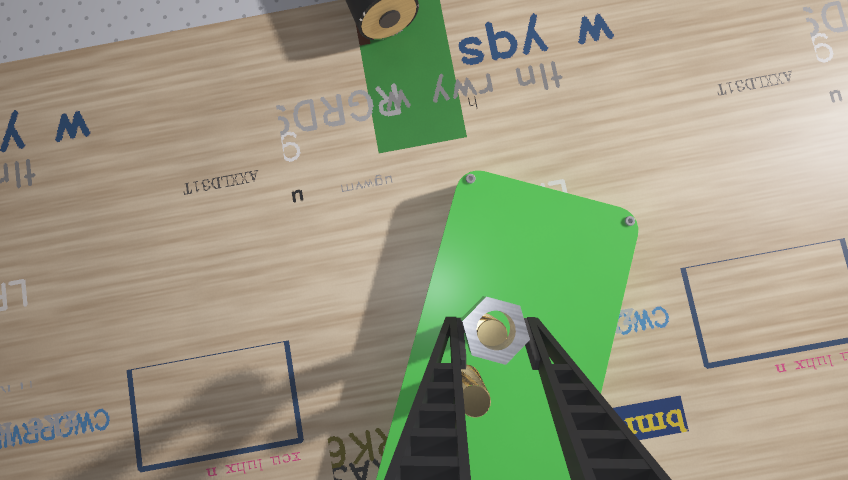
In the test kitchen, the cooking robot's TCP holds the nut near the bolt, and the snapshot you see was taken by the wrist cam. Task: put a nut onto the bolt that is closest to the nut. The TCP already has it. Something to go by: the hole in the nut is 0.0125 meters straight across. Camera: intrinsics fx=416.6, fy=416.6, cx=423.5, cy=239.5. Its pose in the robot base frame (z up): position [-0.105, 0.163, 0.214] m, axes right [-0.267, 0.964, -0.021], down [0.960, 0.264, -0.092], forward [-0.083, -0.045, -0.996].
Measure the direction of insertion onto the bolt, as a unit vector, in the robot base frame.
[0.00, 0.00, -1.00]

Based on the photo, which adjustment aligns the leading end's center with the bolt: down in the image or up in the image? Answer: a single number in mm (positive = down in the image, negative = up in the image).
4.0

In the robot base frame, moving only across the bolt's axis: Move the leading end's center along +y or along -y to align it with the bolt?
+y

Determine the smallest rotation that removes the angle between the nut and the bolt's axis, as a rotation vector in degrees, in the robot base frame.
[0, 1, 0]

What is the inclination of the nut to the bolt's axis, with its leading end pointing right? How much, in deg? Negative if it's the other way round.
0

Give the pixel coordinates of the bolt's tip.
(492, 335)

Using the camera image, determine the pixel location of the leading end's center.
(491, 327)

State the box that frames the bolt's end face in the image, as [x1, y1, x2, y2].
[476, 319, 507, 350]

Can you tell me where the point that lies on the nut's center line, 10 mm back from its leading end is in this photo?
(496, 330)

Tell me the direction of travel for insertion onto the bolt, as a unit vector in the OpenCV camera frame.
[0.02, 0.09, 1.00]

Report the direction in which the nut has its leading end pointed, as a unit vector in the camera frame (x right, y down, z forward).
[0.02, 0.12, 0.99]

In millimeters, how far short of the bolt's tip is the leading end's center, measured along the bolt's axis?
Hard to tell when looking along the axis: about 0 to 17 mm. A look from the side would settle it.

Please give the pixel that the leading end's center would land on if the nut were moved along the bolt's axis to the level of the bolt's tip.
(487, 324)

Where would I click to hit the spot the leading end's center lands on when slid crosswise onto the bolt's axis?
(496, 339)
